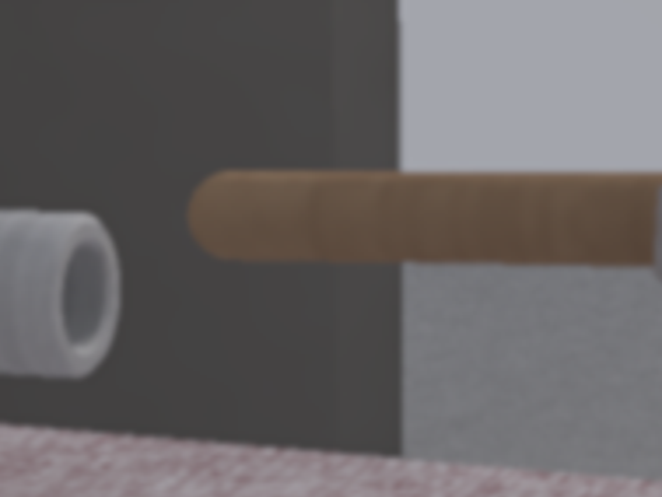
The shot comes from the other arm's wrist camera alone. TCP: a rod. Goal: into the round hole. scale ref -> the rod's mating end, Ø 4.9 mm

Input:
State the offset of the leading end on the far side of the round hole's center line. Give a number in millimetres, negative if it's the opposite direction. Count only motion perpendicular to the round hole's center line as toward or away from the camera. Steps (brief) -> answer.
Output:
Leading end at (194, 214), round hole at (87, 296)
Gap along the axis ≈ 6.9 mm
Pushed straight in, it lands at (81, 210)
Its miss has a component of 9.9 px nearer to the camera
Scale that way ≈ 7.58 px/mm
Offset = 9.9 / 7.58 = 1.3 mm
Answer: -1.3

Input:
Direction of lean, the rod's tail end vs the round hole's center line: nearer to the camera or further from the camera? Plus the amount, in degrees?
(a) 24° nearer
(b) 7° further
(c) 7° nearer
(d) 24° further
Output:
c

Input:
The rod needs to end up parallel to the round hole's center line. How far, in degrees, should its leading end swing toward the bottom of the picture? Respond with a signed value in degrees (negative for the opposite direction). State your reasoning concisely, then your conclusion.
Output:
Leading end at (194, 214)
20 mm back along its center line: (529, 218)
If it were straight, that would be at (542, 227)
The difference has a component of 7.5 px toward the top of the picture
At about 18.84 px/mm, that's 7.5 / 18.84 = 0.4 mm
Its tail end leans asin(0.4 / 20) = 1° that way, so its leading end points toward the bottom of the picture
Answer: -1

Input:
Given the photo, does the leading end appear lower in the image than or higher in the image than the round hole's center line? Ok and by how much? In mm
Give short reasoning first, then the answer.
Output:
Leading end at (194, 214), round hole at (87, 296)
Gap along the axis ≈ 6.9 mm
Pushed straight in, it lands at (81, 210)
Its miss has a component of 85.0 px toward the top of the picture
Scale that way ≈ 17.44 px/mm
Offset = 85.0 / 17.44 = 4.9 mm
Answer: Higher, 4.9 mm
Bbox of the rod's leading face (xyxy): [184, 194, 204, 235]
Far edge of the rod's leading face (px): (204, 215)
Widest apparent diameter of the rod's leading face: 40 px
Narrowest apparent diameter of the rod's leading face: 20 px
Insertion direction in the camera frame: [-0.96, -0.04, 0.26]
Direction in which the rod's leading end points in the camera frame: [-0.93, -0.02, 0.38]
